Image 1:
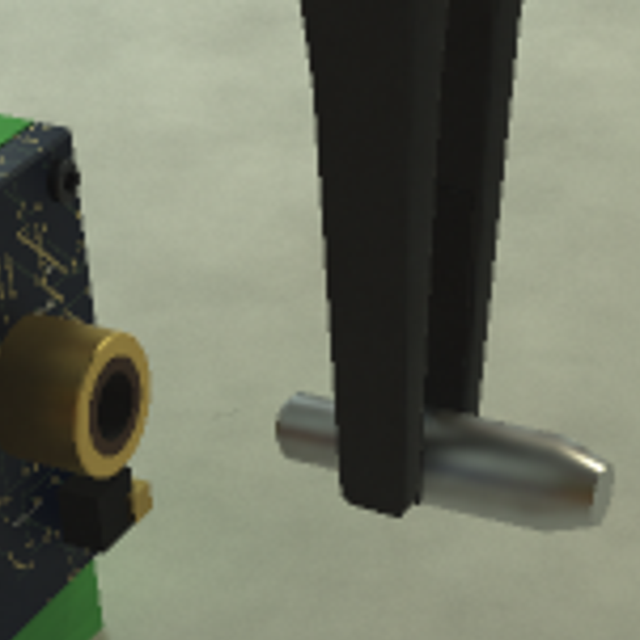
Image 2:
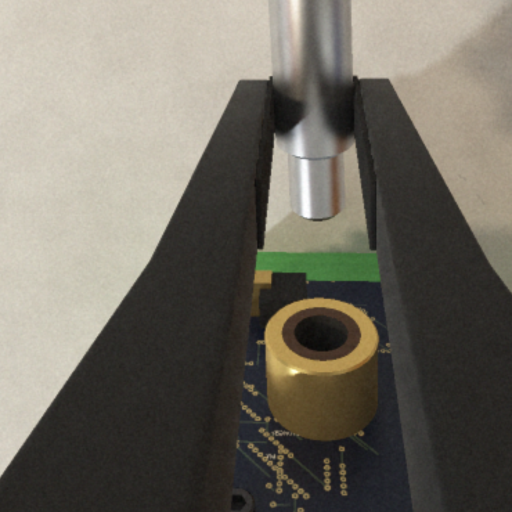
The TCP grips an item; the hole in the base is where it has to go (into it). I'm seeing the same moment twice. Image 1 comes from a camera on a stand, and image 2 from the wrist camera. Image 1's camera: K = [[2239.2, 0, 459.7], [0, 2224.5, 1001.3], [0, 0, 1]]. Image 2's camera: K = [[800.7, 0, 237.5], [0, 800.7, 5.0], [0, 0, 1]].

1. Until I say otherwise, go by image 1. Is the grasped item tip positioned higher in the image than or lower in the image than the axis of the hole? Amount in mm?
Higher, 3.2 mm

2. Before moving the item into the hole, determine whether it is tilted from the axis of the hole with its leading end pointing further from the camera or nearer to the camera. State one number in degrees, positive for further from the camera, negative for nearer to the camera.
-1.1

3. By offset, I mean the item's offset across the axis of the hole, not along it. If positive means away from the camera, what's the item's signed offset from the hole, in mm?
-1.9 mm

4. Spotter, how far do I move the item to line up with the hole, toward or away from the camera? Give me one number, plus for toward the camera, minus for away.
-1.9 mm

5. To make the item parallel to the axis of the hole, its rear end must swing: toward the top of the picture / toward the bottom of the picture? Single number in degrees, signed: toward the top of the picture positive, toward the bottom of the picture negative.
-0.4

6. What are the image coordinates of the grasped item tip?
[285, 423]

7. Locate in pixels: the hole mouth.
[115, 406]

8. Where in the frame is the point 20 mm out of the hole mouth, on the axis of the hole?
[232, 434]

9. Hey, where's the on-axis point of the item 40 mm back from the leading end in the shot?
[542, 481]

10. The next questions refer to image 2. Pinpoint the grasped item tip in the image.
[317, 211]

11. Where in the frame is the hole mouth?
[321, 332]

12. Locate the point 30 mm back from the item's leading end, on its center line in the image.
[311, 52]

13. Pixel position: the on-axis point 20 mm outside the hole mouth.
[319, 242]

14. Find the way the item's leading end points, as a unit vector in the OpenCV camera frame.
[0.06, 0.96, 0.28]

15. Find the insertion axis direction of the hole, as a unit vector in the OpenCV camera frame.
[0.04, 0.96, 0.29]

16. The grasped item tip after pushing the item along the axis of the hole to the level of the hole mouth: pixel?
[320, 346]

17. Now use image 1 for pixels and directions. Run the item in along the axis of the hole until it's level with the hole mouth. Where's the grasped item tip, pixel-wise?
[113, 383]

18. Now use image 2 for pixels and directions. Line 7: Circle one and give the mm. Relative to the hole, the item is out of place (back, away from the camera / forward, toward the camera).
Forward, toward the camera, 3.7 mm
